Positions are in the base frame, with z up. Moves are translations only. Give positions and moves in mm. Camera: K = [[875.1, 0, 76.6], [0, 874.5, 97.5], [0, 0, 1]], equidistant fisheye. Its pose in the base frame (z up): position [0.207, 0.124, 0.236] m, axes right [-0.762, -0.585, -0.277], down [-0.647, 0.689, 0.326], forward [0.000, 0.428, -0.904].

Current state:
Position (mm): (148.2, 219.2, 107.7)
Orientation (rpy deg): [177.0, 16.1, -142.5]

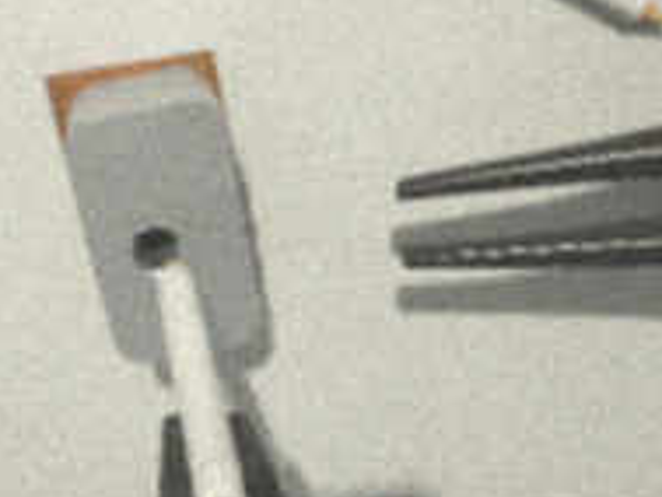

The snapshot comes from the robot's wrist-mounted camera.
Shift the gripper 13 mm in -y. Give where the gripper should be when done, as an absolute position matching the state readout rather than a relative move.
(148.2, 206.2, 107.7)
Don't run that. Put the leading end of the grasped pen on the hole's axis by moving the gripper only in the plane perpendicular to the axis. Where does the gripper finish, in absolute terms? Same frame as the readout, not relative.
(150.6, 221.0, 108.5)
